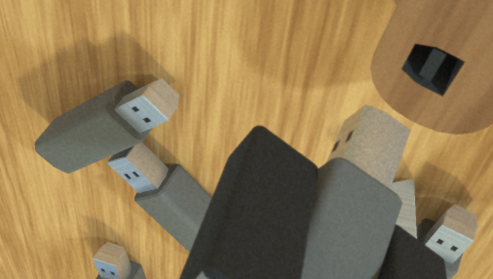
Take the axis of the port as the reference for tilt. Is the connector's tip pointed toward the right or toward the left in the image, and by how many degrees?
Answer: Toward the left, 2.3°
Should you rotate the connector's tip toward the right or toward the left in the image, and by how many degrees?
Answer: Toward the right, 2.3°
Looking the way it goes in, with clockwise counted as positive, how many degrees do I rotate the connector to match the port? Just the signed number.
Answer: -17.2
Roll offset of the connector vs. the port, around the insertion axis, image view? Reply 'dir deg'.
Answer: cw 17.2
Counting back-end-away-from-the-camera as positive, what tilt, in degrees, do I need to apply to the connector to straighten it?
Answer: -2.6 degrees
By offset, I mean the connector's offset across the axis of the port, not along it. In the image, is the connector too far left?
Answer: Yes
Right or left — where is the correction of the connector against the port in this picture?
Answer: Right
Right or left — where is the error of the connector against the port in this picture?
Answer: Left
